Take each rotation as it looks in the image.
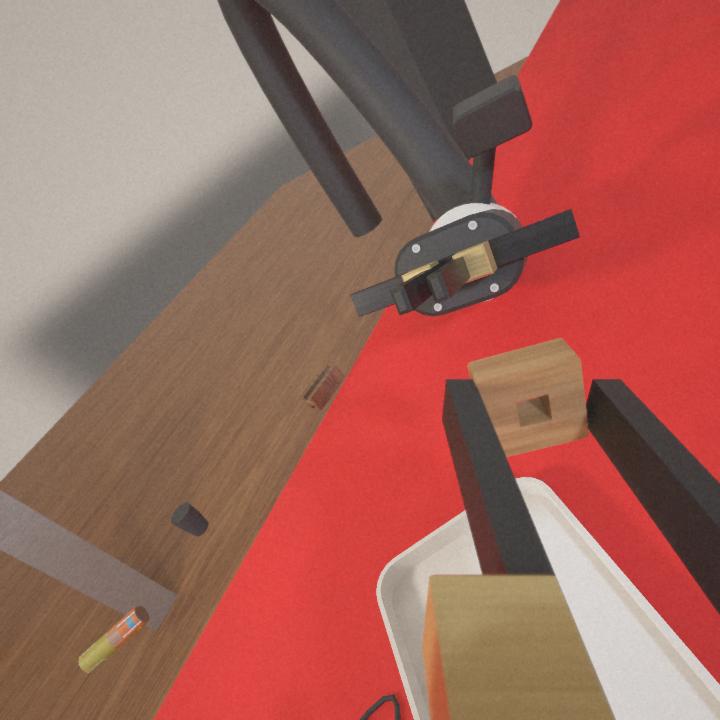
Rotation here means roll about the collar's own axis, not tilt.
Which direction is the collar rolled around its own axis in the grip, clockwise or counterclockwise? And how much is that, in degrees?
counterclockwise, 18 deg
